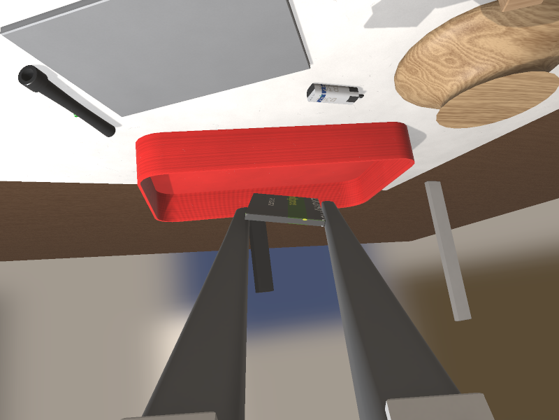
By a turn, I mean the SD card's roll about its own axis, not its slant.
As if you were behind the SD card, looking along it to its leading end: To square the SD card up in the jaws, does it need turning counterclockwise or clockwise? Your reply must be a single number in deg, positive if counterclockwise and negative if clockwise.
9

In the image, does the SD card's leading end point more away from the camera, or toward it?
Away
